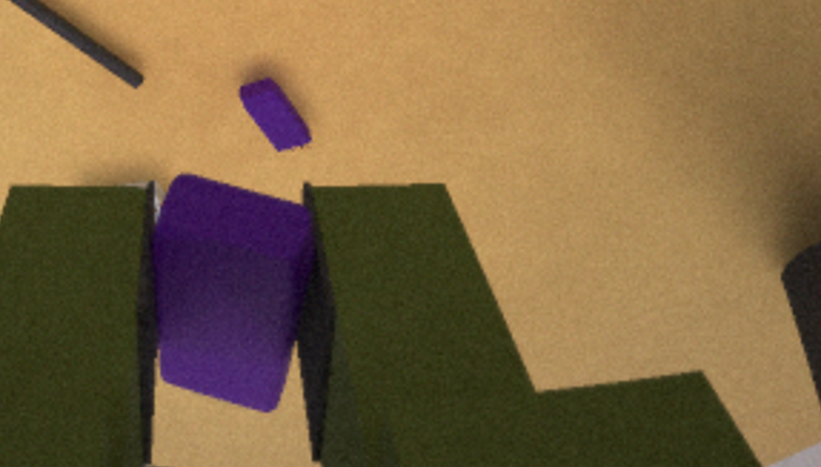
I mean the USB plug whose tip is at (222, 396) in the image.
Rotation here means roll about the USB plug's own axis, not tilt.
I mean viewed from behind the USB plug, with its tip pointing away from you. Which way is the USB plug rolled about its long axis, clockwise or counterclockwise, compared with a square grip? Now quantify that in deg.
clockwise, 18.8 deg
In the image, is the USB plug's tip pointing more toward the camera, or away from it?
away
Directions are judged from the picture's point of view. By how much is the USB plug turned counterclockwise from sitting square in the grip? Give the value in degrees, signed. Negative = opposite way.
-18.8
